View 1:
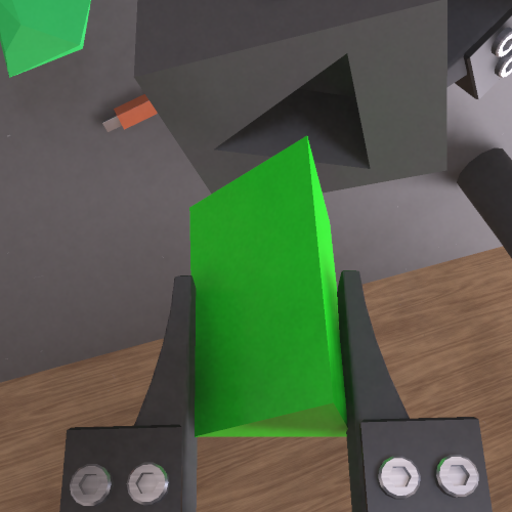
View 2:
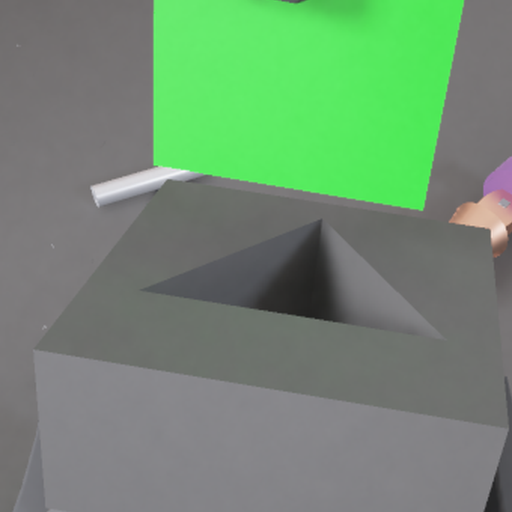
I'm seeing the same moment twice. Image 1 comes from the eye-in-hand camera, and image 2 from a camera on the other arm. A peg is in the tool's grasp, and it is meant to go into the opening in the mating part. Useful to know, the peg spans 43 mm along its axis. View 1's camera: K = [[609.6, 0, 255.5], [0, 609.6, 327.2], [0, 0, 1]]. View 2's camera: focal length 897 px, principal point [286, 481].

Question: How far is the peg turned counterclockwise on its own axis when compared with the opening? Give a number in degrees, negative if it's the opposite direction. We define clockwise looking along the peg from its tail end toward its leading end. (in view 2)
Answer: -3

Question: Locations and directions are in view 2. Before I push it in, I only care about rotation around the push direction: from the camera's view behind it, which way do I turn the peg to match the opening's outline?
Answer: Counterclockwise

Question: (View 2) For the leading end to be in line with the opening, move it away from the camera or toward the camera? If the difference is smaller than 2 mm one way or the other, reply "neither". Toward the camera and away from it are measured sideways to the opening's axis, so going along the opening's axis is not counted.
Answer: Toward

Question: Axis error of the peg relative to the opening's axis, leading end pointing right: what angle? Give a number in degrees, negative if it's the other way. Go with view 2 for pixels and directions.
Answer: 0

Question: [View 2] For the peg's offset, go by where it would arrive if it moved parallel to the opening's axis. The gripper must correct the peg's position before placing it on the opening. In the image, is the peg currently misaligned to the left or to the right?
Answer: To the left

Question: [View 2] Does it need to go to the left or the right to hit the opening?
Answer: right
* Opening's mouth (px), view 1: [309, 129]
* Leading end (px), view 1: [275, 192]
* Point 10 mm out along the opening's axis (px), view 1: [312, 177]
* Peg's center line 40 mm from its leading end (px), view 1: [291, 409]
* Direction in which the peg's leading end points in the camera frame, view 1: [-0.05, -0.94, 0.35]
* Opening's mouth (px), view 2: [303, 278]
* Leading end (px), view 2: [300, 161]
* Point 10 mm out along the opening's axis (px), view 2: [314, 187]
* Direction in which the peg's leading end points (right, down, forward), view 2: [-0.09, 0.78, 0.62]
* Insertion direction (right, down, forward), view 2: [-0.10, 0.79, 0.61]
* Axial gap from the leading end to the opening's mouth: 10.0 mm
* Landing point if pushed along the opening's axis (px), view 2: [291, 248]
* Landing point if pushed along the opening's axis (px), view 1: [272, 145]
